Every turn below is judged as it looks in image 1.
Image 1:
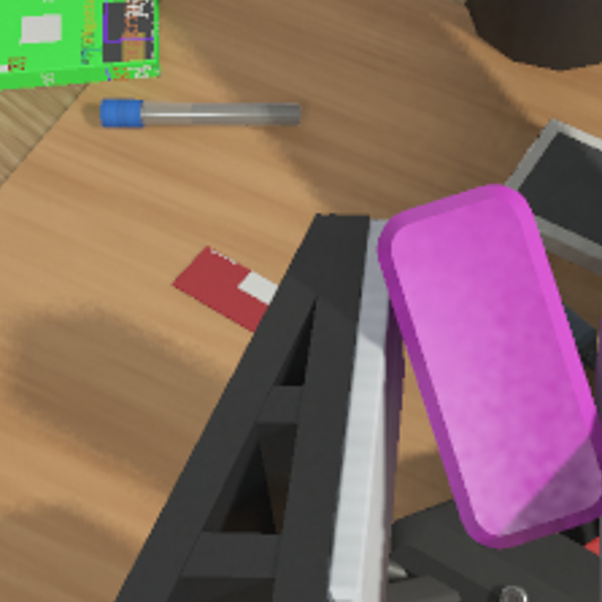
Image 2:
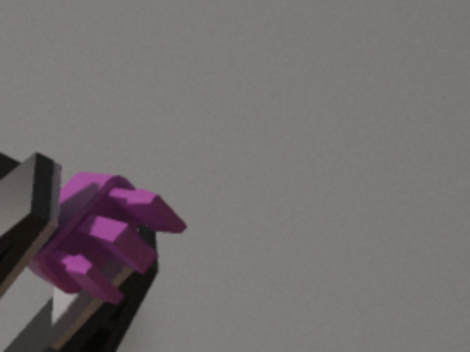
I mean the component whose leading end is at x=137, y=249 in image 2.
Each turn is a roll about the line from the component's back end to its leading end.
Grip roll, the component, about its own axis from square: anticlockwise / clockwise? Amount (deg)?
20 degrees anticlockwise

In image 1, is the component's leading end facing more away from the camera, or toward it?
Away
